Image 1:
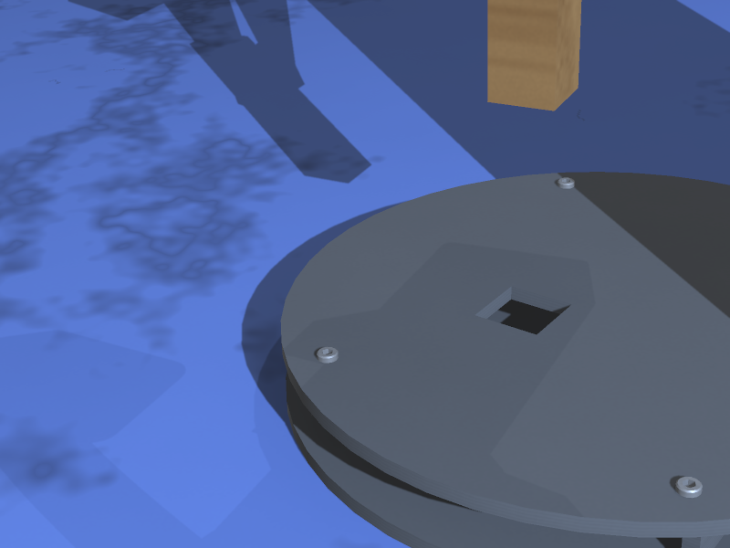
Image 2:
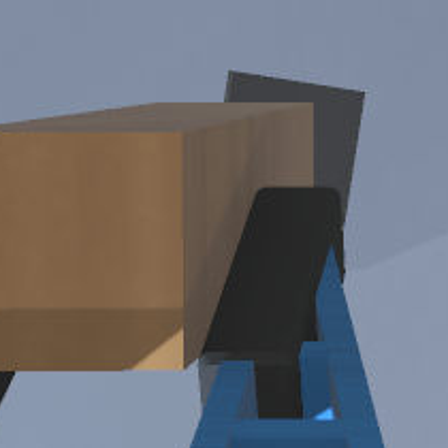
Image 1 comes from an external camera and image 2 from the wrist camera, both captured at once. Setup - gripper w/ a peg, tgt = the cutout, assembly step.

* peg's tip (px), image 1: (533, 94)
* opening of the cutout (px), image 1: (523, 309)
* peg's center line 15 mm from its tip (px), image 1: (534, 14)
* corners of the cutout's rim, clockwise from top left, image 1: (474, 315), (511, 286), (571, 304), (536, 334)
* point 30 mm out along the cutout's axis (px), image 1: (526, 170)
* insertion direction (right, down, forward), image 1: [0.04, 0.88, 0.47]
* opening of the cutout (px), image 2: (286, 149)
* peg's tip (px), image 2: (234, 181)
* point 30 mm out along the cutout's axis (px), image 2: (240, 166)
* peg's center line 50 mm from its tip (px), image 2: (92, 239)
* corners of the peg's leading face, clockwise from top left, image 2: (154, 102), (313, 102), (314, 260), (155, 261)
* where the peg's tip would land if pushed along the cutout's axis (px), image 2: (304, 153)
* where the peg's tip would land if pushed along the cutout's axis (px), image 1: (528, 306)
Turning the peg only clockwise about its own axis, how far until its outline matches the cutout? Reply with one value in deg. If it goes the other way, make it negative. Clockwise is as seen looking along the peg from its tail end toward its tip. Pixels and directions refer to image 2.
9
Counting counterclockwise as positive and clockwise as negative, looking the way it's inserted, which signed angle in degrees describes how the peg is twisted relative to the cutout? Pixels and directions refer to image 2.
9°
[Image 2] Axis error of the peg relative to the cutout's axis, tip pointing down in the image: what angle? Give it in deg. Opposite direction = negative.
0
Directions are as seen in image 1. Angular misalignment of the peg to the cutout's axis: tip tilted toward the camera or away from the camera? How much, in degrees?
0°
